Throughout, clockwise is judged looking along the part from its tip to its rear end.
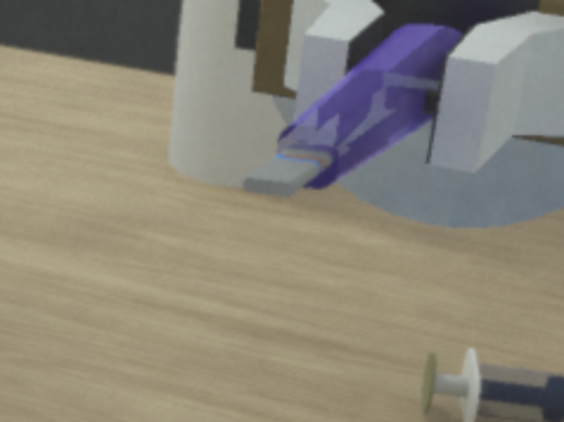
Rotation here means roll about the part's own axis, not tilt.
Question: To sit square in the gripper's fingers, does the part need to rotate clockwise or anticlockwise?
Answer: clockwise
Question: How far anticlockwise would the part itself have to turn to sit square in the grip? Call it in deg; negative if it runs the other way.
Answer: -5
